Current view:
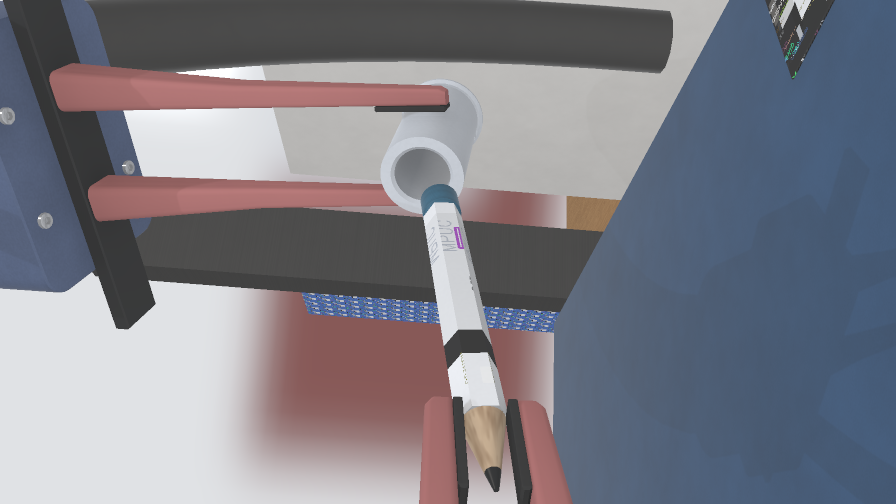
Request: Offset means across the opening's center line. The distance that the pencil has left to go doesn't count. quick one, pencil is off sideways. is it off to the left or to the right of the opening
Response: to the right
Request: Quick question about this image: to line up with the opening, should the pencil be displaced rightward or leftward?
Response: It should be displaced leftward.
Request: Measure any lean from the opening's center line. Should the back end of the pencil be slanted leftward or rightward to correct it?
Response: It should be slanted leftward.
